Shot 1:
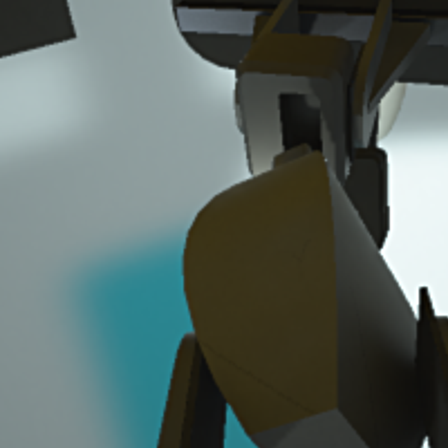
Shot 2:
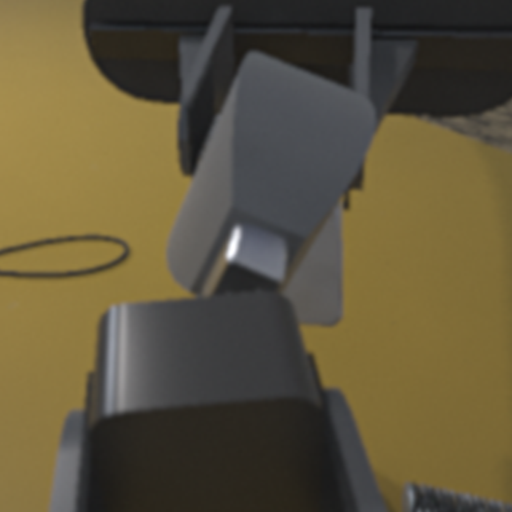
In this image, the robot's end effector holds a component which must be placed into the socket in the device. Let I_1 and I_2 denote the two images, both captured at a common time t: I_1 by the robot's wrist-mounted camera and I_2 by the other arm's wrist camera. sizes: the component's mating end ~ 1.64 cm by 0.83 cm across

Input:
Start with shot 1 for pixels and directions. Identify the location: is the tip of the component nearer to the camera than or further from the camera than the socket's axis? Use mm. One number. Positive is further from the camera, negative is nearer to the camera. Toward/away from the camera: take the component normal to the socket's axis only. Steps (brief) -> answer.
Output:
Shot 1: tip at (306, 175), socket at (300, 127)
Shot 2: tip at (235, 305), socket at (223, 389)
Let g be the gap along the axis, d the offset away from shot 1's camera, and s the offset to the right in shot 1
s ≈ 5.0 mm
In shot 1 it looks 9.0 mm out along the axis: 0.62 g + 0.78 d - 0.03 s = 9.0
In shot 2 it looks 10.7 mm out along the axis: 0.8 g + 0.57 d + 0.19 s = 10.7
Solving: g = 8.8 mm, d = 4.7 mm
=> 4.7

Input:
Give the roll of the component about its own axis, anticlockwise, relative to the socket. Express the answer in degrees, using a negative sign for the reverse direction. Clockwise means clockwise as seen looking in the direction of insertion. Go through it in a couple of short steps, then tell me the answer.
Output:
Across its tip, its midline runs from (289, 182) to (323, 169)
Matched to the socket, that would run from (287, 177) to (324, 174)
So it's rolled about 23° anticlockwise
=> 23

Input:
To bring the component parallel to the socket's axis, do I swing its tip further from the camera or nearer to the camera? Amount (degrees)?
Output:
nearer, 7°

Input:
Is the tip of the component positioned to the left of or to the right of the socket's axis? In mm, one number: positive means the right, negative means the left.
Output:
5.0

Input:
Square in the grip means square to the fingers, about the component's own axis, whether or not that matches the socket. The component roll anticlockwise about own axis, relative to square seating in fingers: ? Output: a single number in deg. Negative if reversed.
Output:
23

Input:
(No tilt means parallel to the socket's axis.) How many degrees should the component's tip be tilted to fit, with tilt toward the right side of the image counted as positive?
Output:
15°

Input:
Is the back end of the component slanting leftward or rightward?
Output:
It slants rightward.
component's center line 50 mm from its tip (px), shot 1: (324, 427)
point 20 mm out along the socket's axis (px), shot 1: (274, 187)
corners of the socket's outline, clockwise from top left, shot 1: (277, 91), (319, 95), (323, 160), (283, 155)
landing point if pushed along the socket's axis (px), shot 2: (244, 357)
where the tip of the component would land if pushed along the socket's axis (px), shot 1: (315, 150)
